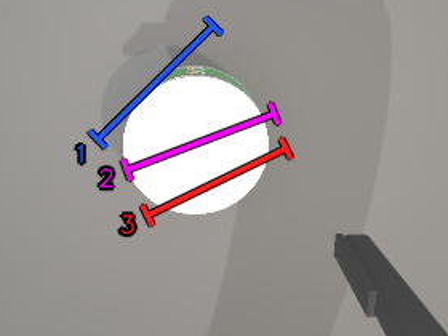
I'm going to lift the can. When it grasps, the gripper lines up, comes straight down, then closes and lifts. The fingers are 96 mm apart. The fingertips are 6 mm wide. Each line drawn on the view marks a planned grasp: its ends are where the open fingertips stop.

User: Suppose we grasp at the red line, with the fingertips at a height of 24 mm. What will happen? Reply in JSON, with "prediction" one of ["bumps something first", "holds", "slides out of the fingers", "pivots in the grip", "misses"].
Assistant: {"prediction": "slides out of the fingers"}
